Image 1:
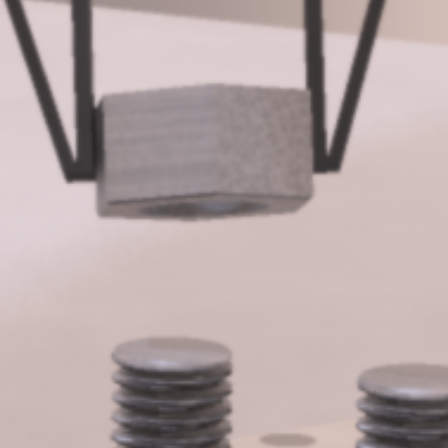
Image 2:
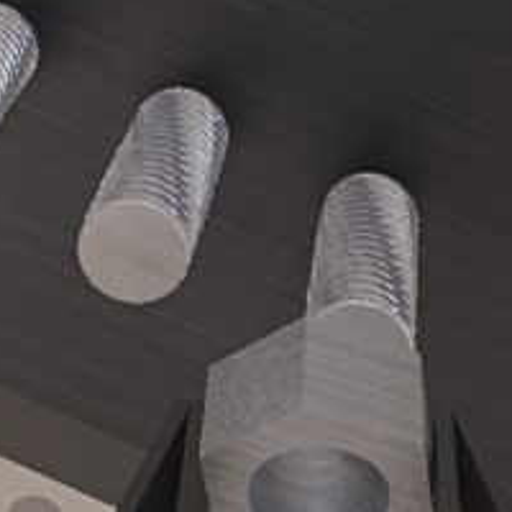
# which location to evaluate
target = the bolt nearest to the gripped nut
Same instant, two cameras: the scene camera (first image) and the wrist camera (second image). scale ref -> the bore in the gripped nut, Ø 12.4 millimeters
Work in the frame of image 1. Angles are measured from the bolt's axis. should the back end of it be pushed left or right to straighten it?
right

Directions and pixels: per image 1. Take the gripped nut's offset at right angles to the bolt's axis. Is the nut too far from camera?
No

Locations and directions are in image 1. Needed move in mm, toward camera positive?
-3.6 mm

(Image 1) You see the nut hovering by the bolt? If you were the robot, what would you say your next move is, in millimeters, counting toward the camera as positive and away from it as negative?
-3.6 mm

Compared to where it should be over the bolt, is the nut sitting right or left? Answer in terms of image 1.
right

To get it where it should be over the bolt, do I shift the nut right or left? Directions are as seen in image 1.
left

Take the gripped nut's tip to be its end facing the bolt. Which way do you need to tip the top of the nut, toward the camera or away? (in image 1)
toward

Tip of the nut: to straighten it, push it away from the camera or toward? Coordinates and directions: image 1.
Away

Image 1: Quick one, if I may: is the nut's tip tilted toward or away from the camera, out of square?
Toward
